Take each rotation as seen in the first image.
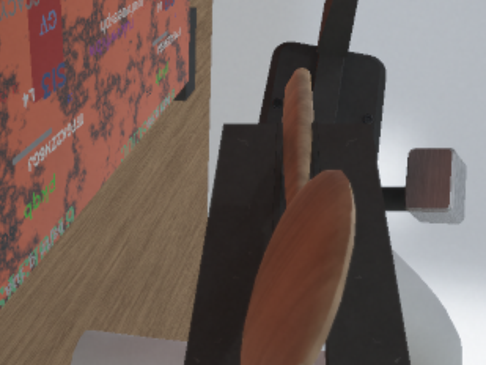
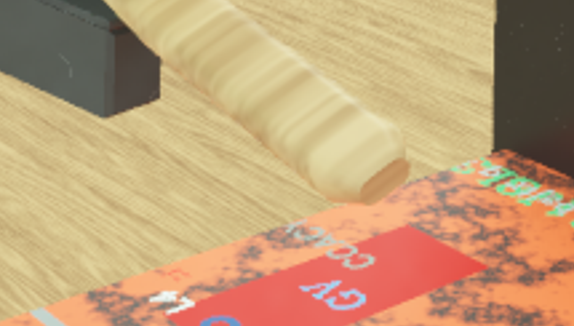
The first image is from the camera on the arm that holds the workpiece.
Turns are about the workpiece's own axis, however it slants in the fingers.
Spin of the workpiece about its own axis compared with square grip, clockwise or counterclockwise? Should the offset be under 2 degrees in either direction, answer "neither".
Clockwise
